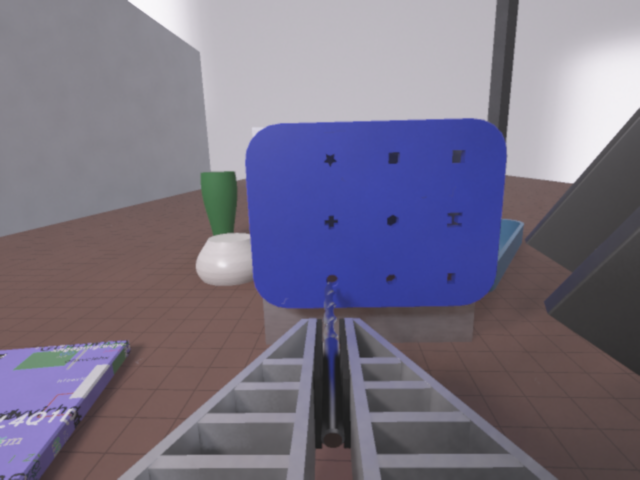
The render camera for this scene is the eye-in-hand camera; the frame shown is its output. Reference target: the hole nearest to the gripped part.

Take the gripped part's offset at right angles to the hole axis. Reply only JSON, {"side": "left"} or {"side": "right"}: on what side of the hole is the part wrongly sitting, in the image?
{"side": "left"}
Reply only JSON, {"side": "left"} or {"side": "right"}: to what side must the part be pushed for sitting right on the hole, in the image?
{"side": "right"}
